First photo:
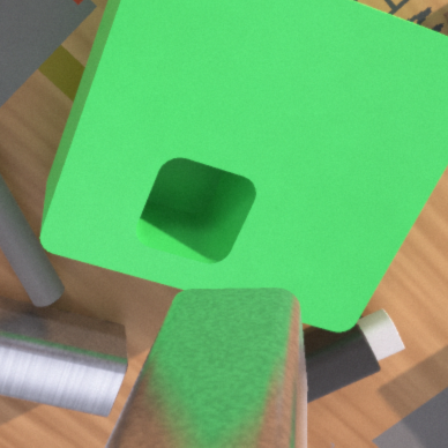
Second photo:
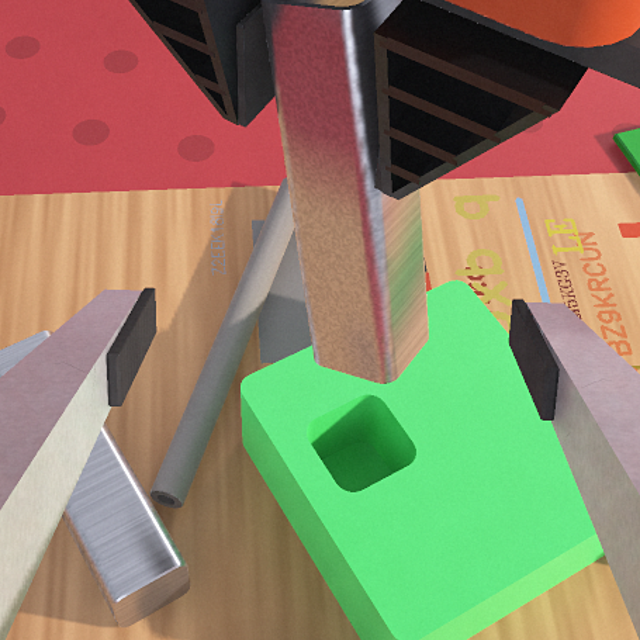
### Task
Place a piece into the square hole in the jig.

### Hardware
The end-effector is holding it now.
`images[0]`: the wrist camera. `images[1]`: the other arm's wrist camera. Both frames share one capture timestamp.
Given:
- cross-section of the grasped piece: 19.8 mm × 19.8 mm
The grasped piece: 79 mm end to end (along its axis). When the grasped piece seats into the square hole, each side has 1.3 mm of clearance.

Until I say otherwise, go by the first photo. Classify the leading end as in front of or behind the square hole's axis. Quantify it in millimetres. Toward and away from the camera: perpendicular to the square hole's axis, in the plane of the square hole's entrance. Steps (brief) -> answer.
The first photo: leading end at (238, 345), square hole at (195, 212)
The second photo: leading end at (372, 348), square hole at (361, 441)
Let g be the gap along the axis, d the offset away from the first photo's camera, and s the offset to the right in the first photo
s ≈ -0.6 mm
In the first photo it looks 21.9 mm out along the axis: 0.47 g + 0.88 d = 21.9
In the second photo it looks 19.7 mm out along the axis: 0.48 g - 0.86 d - 0.17 s = 19.7
Solving: g = 43.6 mm, d = 1.6 mm
Final answer: 1.6 mm behind

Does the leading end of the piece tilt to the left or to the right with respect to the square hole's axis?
right

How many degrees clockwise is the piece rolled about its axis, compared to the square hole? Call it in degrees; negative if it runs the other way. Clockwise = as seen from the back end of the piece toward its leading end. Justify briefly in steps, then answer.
Across its leading end, its midline runs from (179, 345) to (301, 346)
Matched to the square hole, that would run from (183, 319) to (295, 373)
So it's rolled about 29° anticlockwise
Final answer: -29

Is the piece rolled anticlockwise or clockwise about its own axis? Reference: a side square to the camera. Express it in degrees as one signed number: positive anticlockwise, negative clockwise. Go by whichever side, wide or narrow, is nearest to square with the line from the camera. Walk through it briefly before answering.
Across its leading end, its midline runs from (179, 345) to (301, 346)
Square to the camera, that would run from (180, 330) to (300, 361)
So it's rolled about 16° anticlockwise
Final answer: 16

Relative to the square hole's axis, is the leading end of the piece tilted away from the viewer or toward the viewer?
away

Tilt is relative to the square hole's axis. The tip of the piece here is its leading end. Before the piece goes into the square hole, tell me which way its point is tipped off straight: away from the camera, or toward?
Away

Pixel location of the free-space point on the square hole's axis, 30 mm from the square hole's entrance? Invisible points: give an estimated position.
(222, 288)

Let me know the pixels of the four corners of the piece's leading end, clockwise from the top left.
(172, 290), (296, 288), (305, 401), (186, 397)

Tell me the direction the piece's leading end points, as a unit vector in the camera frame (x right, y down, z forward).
[0.28, -0.24, 0.93]

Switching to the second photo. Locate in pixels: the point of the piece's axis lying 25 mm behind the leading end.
(361, 249)

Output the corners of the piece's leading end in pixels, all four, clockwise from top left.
(355, 313), (432, 334), (390, 387), (310, 363)

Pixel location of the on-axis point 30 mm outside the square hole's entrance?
(371, 378)

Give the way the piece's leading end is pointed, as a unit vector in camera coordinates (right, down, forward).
[0.11, 0.81, 0.57]

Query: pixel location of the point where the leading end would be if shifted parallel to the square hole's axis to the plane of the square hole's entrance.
(357, 445)

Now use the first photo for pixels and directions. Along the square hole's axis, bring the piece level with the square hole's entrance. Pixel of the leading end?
(195, 219)

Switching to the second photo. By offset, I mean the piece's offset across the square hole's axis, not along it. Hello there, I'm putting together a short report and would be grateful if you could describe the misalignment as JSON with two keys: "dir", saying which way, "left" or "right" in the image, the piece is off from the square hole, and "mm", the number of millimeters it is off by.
{"dir": "left", "mm": 0.9}

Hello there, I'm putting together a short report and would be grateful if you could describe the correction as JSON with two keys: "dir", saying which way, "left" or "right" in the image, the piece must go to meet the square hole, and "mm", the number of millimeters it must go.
{"dir": "right", "mm": 0.9}

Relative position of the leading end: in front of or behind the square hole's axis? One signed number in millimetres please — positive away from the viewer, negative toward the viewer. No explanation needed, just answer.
-1.3

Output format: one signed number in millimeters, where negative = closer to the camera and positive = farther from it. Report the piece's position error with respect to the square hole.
-1.3
